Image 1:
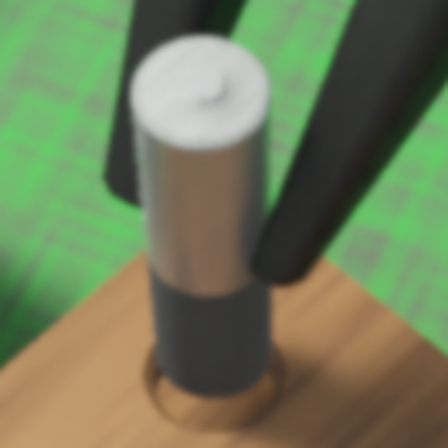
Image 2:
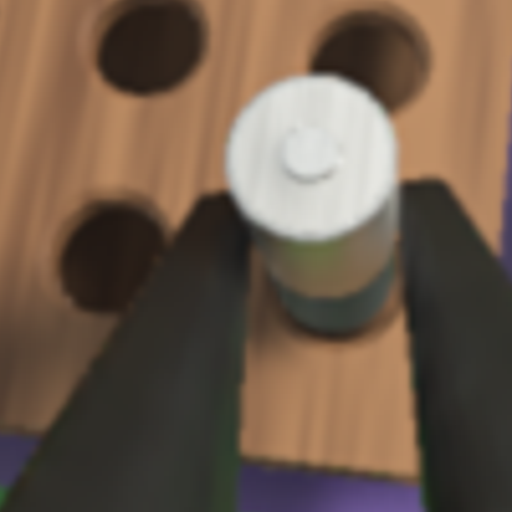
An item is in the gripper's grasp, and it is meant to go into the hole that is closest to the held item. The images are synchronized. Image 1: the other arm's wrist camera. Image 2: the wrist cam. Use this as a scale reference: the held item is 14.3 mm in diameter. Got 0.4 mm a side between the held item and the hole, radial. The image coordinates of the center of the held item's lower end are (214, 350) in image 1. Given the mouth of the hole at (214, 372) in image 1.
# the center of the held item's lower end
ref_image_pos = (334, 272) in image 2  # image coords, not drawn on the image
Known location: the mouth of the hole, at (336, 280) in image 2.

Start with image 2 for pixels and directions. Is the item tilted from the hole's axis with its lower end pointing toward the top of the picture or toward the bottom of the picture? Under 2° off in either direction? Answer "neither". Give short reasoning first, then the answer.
Lower end at (334, 272)
50 mm back along its center line: (310, 155)
If it were straight, that would be at (309, 153)
The difference has a component of 2.4 px toward the bottom of the picture
At about 11.62 px/mm, that's 2.4 / 11.62 = 0.2 mm
Its top leans asin(0.2 / 50) = 0° that way
Answer: neither
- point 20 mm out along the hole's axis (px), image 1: (210, 282)
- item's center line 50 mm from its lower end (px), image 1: (202, 89)
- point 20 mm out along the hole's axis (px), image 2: (329, 245)
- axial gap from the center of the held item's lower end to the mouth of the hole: 5.2 mm
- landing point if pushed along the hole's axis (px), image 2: (336, 280)
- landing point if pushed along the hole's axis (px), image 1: (215, 373)
